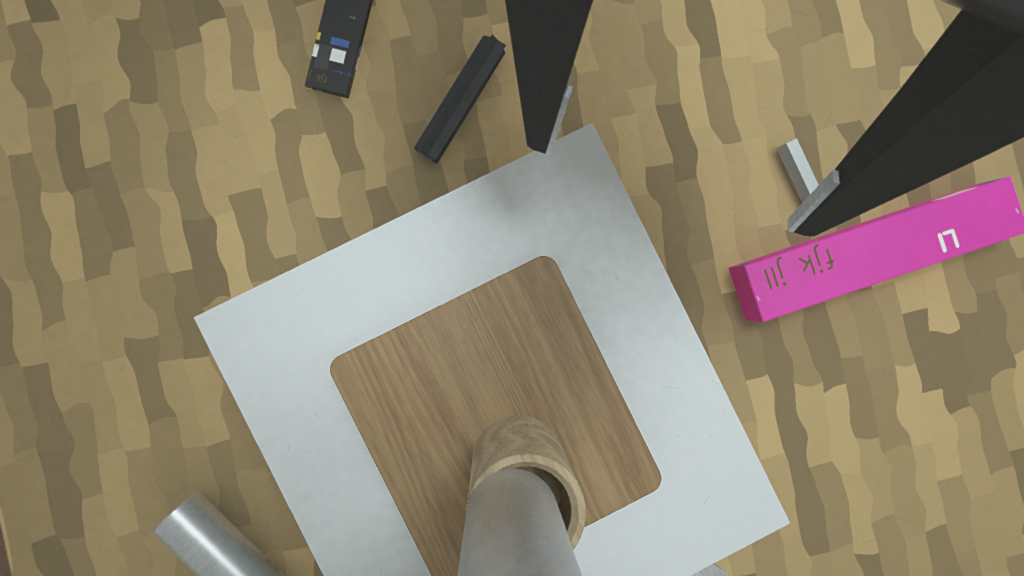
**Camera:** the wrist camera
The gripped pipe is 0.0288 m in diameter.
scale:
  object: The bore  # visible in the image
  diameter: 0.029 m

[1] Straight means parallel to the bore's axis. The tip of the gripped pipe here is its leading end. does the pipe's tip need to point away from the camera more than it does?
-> no
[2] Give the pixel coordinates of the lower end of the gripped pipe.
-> (512, 515)
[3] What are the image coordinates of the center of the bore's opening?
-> (526, 514)
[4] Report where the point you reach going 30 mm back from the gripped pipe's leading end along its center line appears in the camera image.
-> (516, 555)
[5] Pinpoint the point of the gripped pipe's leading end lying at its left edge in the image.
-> (466, 521)
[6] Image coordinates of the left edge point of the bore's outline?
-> (480, 520)
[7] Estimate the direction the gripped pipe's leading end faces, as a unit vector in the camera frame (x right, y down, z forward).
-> [-0.03, 0.06, 1.00]
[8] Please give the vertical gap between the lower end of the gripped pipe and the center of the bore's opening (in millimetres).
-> 0.9 mm
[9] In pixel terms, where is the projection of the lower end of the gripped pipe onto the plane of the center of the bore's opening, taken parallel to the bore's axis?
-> (512, 514)
